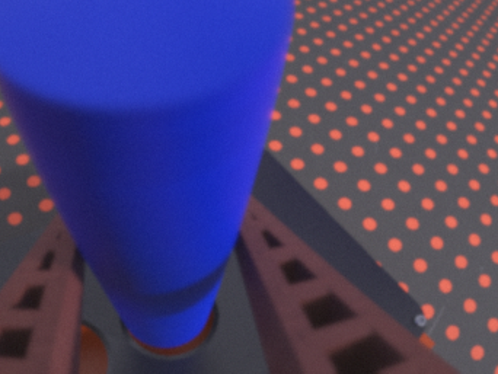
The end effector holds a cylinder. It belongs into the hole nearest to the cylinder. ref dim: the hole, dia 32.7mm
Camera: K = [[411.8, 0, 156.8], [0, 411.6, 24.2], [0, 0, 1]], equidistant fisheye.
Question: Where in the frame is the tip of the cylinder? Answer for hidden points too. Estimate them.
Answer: (165, 307)
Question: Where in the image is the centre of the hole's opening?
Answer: (169, 315)
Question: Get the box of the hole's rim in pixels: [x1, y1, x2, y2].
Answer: [125, 277, 213, 354]
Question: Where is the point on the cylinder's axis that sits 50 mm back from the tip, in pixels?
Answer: (160, 266)
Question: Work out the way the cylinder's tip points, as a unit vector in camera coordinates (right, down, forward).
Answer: [0.04, 0.78, 0.62]
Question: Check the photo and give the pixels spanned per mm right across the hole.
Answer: 2.7
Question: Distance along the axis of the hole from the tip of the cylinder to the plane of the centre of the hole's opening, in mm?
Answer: 10.0 mm
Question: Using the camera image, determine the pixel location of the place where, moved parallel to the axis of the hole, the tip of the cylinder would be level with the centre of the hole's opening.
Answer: (165, 315)
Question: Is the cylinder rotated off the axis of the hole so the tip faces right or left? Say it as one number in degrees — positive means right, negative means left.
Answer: 1
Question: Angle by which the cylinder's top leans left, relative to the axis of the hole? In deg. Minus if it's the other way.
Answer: 1
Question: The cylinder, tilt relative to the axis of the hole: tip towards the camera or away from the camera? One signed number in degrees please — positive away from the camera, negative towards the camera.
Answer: 6
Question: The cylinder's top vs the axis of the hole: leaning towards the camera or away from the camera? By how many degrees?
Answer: Towards, 6°
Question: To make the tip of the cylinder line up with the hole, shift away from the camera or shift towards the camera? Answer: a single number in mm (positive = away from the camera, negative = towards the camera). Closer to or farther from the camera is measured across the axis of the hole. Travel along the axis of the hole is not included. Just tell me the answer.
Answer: 0.3
